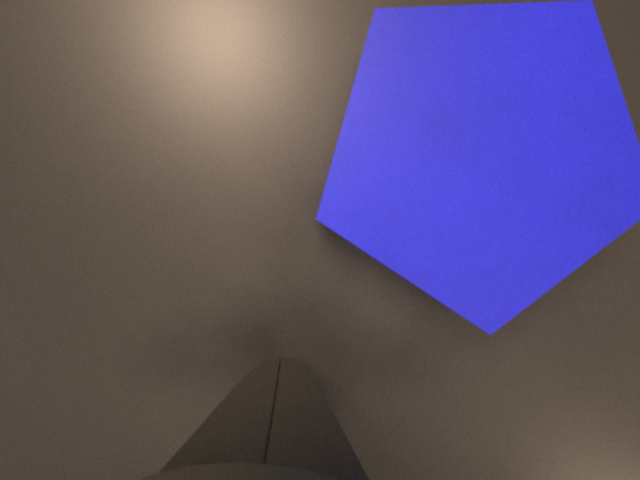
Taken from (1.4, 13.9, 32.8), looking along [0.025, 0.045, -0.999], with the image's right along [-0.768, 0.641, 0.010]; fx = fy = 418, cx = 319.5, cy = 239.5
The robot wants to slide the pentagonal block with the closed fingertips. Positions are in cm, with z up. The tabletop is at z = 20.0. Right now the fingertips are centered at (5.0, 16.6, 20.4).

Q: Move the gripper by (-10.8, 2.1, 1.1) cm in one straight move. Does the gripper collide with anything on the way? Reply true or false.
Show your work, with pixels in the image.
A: Path of the gripper's tip: (281, 364) to (632, 183)
Height above the table: 0.4 cm to 1.5 cm
After 4.2 cm, a finger hits the pentagonal block at (467, 319).
Answer: true
